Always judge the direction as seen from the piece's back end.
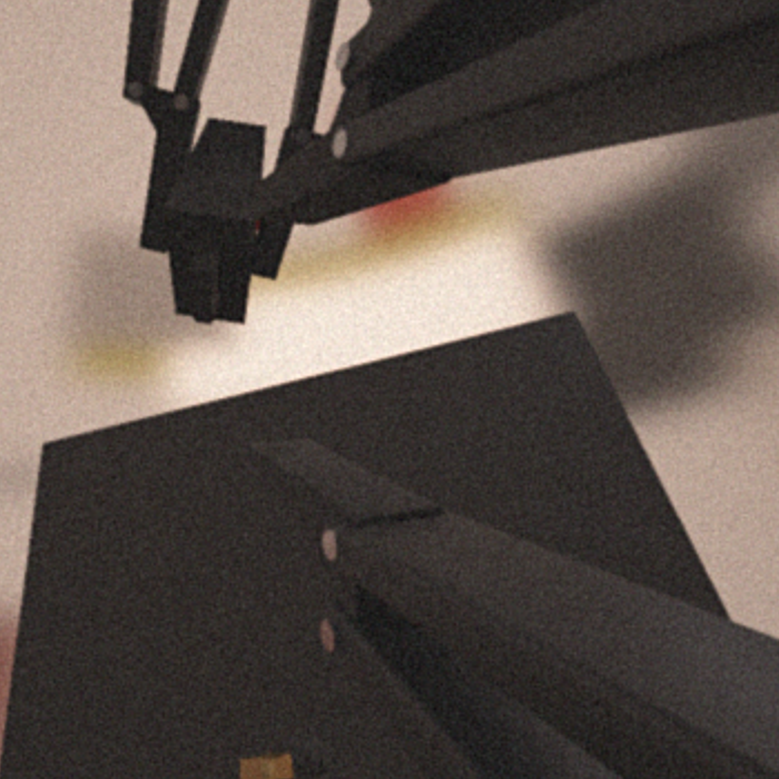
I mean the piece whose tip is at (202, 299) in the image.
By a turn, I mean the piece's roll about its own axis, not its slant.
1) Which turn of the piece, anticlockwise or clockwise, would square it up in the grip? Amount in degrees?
Anticlockwise, 10°
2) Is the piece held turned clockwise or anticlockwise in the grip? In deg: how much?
Clockwise, 10°
